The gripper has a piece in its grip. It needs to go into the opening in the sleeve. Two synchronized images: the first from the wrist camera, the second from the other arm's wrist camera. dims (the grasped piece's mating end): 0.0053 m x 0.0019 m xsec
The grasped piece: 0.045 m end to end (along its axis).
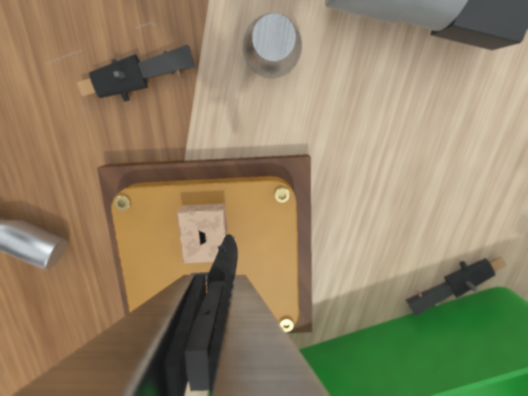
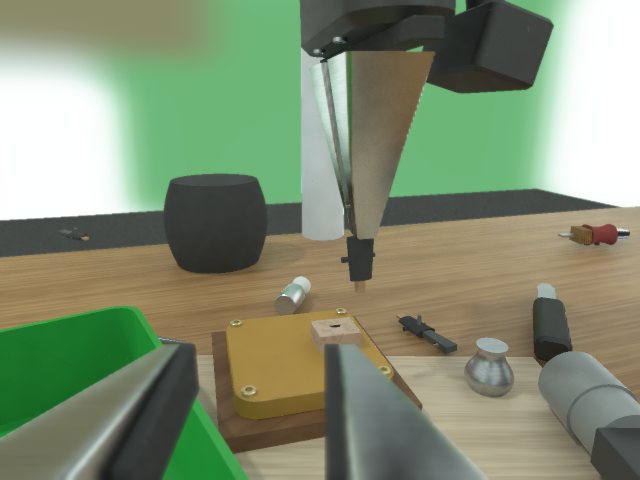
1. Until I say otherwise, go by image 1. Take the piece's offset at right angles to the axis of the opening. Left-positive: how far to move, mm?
9.6 mm
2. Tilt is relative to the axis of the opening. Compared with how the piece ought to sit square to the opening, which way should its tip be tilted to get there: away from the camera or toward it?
Away from the camera
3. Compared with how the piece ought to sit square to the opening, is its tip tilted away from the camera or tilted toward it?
Toward it
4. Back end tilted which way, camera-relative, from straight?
Away from the camera.
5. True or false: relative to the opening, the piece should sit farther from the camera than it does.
True
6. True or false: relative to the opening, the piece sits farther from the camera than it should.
False
